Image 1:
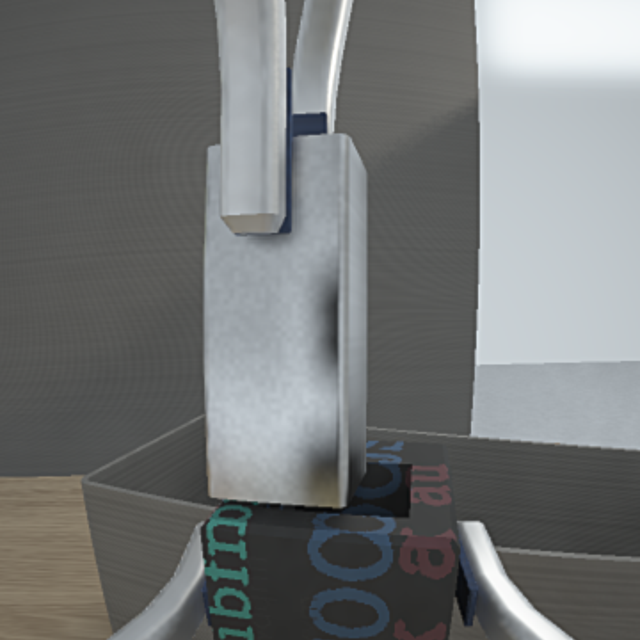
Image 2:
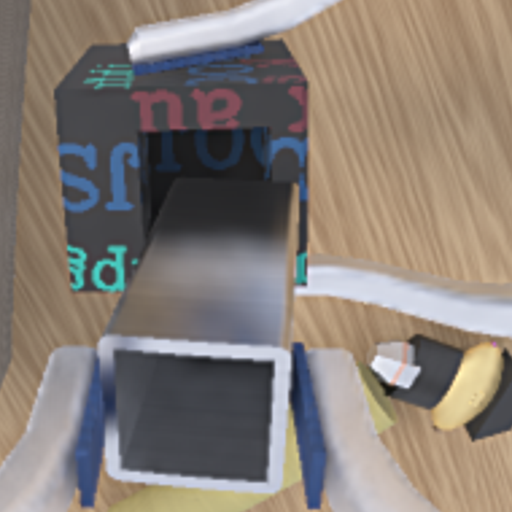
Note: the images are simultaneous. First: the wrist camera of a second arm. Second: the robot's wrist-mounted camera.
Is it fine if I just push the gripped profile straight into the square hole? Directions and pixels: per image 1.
No. Swing the gripped profile's rear end 7.3° towards the camera, pivoting on its tip. Turn it 2.2° counterclockwise, as seen from its rear end. Shift the gripped profile 8.0 mm right and 3.0 mm away from the camera. Then slide it straight in.
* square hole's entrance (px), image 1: (344, 484)
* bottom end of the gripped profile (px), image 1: (292, 482)
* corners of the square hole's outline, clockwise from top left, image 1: (294, 457), (412, 464), (409, 518), (262, 508)
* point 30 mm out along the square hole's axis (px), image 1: (346, 291)
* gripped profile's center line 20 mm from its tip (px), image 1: (291, 349)
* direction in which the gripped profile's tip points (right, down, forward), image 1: [0.00, 0.99, 0.12]
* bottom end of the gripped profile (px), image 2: (234, 238)
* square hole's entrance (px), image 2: (205, 192)
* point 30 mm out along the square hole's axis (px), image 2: (206, 272)
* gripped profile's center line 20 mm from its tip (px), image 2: (221, 296)
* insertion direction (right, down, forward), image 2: [0.02, -0.24, 0.97]
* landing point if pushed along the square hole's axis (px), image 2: (234, 234)
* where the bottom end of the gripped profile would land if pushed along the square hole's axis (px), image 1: (292, 492)
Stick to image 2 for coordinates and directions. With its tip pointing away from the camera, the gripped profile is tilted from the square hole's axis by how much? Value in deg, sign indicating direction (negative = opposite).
-1.2
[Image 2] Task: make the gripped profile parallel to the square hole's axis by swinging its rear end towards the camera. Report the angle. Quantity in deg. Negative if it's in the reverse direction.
+1.2
